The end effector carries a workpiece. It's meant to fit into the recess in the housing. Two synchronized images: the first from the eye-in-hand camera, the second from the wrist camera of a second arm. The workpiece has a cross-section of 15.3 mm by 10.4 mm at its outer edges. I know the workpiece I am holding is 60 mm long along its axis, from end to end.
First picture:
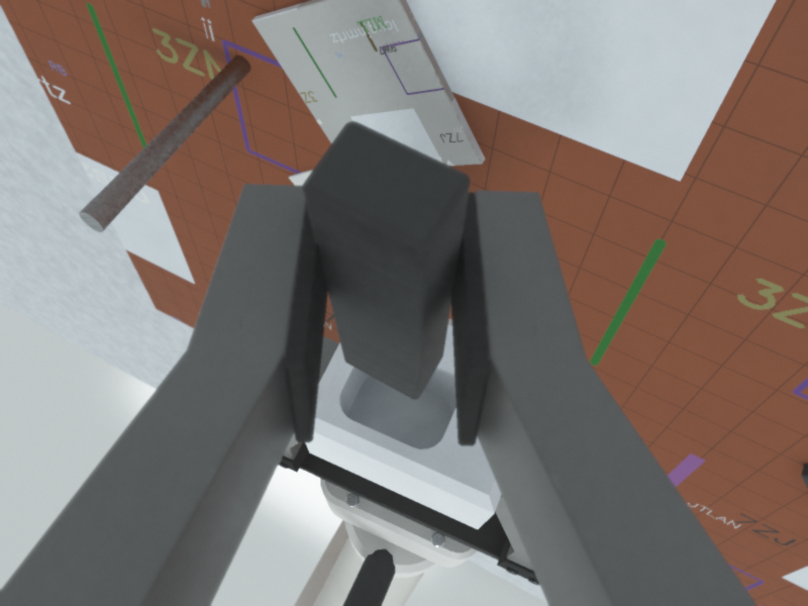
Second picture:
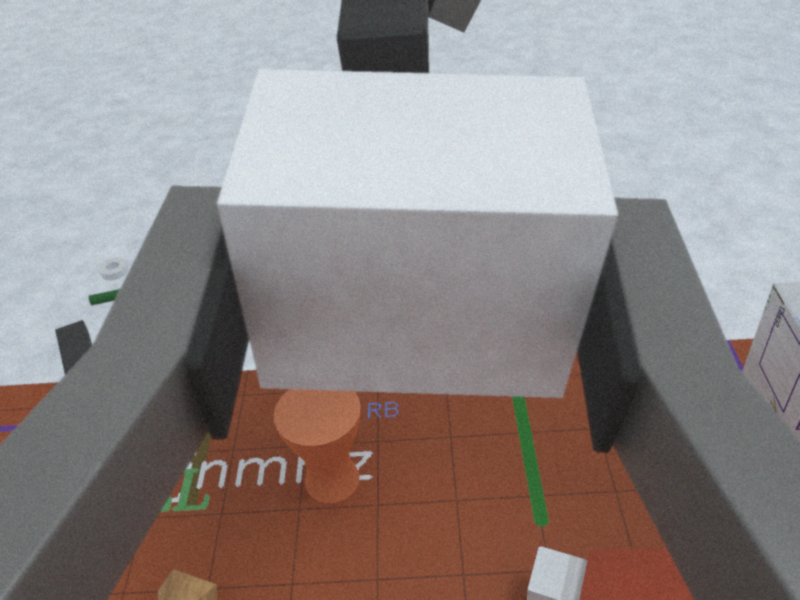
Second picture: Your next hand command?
Twist the workpiece 6° counterclockwise, as seen from its tail end. Then push it straight in.
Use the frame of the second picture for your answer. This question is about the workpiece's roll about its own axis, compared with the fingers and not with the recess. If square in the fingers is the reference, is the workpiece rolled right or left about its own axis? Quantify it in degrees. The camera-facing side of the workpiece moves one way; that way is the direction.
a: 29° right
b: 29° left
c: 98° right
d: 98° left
b
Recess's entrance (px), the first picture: (400, 394)
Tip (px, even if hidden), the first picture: (394, 357)
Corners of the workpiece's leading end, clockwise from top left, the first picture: (373, 320), (438, 355), (415, 396), (349, 360)
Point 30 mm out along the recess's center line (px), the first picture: (405, 345)
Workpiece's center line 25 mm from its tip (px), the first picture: (391, 305)
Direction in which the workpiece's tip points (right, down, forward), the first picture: [0.00, 0.38, 0.92]
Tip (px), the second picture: (383, 60)
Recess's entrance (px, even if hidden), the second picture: (386, 147)
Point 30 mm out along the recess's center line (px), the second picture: (394, 46)
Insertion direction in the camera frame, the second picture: [-0.04, 0.74, -0.67]
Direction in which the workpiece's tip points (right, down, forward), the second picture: [-0.02, 0.76, -0.65]
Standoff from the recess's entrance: 23.7 mm
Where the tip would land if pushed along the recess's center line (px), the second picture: (375, 142)
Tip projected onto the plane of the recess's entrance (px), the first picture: (392, 395)
